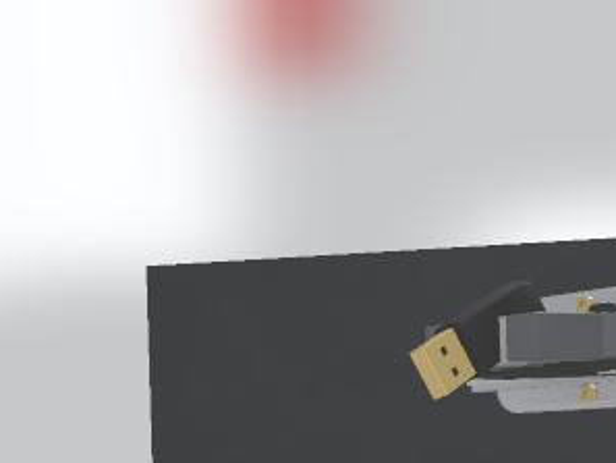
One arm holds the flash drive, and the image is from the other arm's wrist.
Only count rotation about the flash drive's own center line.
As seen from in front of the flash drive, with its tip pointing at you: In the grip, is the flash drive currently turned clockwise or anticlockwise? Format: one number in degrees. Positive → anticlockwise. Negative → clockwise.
14
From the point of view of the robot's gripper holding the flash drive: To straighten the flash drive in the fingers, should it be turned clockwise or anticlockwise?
Anticlockwise
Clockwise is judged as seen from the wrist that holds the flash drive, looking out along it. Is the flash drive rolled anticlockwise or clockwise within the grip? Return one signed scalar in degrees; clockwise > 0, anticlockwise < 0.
14
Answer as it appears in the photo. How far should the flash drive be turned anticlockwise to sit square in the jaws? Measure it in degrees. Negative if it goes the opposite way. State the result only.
-14
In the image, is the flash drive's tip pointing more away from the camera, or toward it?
Toward
